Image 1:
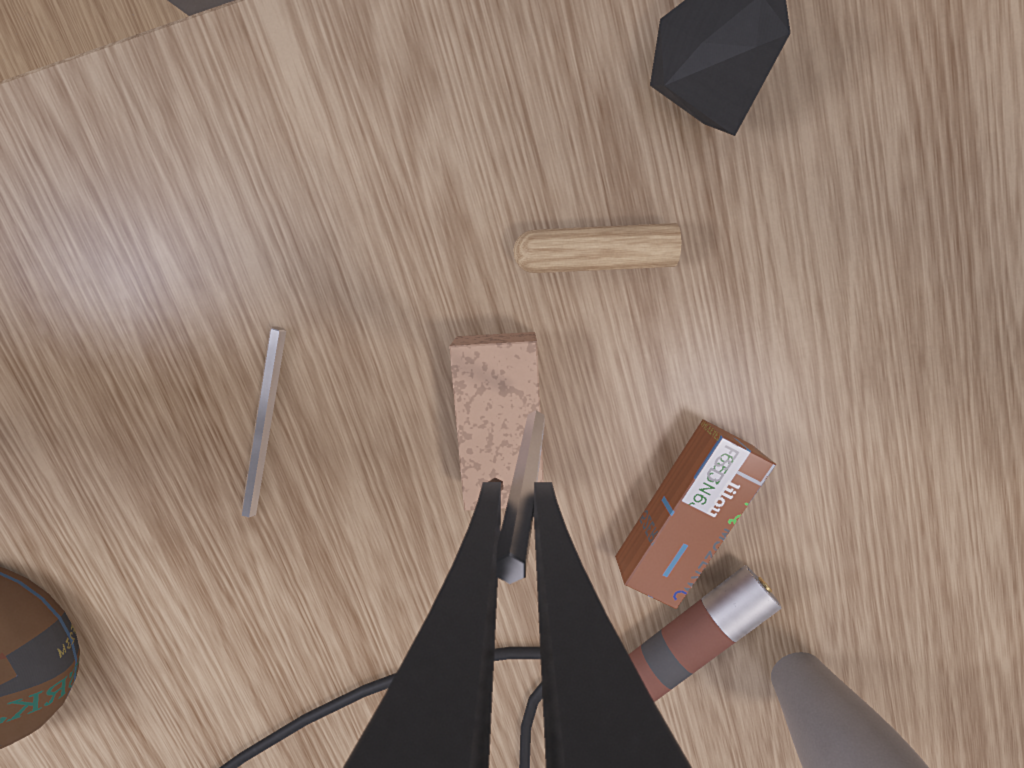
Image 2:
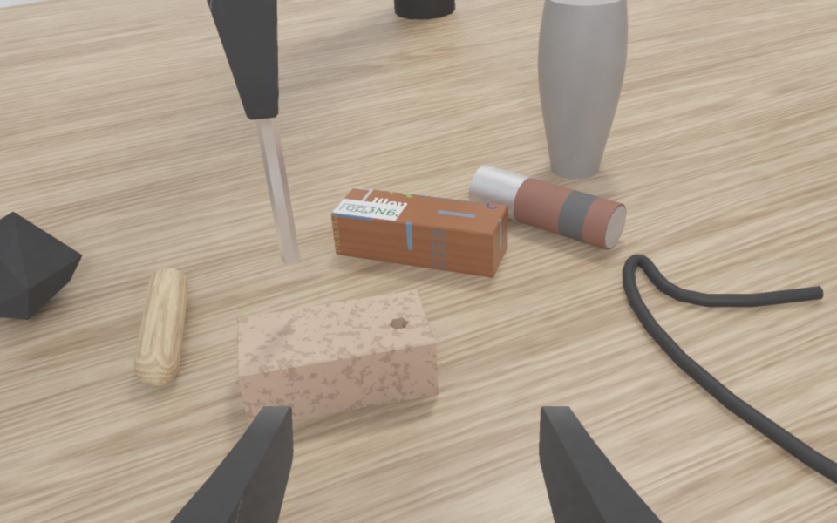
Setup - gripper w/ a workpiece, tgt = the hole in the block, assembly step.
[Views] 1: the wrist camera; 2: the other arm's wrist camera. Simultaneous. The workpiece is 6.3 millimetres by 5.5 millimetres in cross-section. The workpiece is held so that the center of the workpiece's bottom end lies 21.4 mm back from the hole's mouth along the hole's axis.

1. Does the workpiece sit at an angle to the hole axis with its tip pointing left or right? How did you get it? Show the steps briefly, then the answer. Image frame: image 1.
Tip at (536, 419)
50 mm back along its center line: (524, 485)
If it were straight, that would be at (543, 485)
The difference has a component of 19.3 px left
At about 4.31 px/mm, that's 19.3 / 4.31 = 4.5 mm
Its rear end leans asin(4.5 / 50) = 5° that way, so its tip points right
Answer: Right
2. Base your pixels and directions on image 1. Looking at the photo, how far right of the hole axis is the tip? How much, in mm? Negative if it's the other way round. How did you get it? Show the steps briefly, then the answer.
Tip at (536, 419), hole at (495, 485)
Gap along the axis ≈ 21.4 mm
Pushed straight in, it lands at (534, 401)
Its miss has a component of 37.3 px right
Scale that way ≈ 2.68 px/mm
Offset = 37.3 / 2.68 = 13.9 mm
Answer: 13.9
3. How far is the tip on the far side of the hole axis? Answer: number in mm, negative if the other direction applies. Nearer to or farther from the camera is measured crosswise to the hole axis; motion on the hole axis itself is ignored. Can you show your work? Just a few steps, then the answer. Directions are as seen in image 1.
Image 1: tip at (536, 419), hole at (495, 485)
Image 2: tip at (290, 260), hole at (398, 323)
Let g be the gap along the axis, d the offset away from image 1's camera, and s the offset to the right in image 1
s ≈ 13.9 mm
In image 1 it looks -22.3 mm out along the axis: 0.42 g + 0.9 d - 0.07 s = -22.3
In image 2 it looks 24.4 mm out along the axis: 0.79 g + 0.03 d + 0.61 s = 24.4
Solving: g = 21.4 mm, d = -33.7 mm
Answer: -33.7
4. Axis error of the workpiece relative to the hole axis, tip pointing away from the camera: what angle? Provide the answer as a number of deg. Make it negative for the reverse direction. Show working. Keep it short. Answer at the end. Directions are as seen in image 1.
If it were straight, the workpiece would be seen about 18° from end-on
It's seen about 18° from end-on
Its rear end leans 18 - 18 = 0°
Answer: 0
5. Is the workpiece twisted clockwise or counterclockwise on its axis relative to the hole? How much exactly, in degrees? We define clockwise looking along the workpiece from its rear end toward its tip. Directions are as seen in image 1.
Clockwise, 3 degrees
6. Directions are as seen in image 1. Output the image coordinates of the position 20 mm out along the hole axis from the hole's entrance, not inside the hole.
(493, 510)
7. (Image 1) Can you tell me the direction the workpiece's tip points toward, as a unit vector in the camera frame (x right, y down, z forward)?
[0.09, -0.25, 0.96]
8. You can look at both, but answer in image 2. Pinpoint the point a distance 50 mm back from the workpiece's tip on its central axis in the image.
(267, 127)
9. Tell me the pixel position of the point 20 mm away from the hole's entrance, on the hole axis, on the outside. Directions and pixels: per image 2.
(394, 274)
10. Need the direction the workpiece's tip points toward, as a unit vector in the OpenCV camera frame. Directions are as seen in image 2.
[0.04, 0.78, 0.62]
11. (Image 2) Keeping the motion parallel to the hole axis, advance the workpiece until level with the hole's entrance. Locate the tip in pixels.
(299, 310)
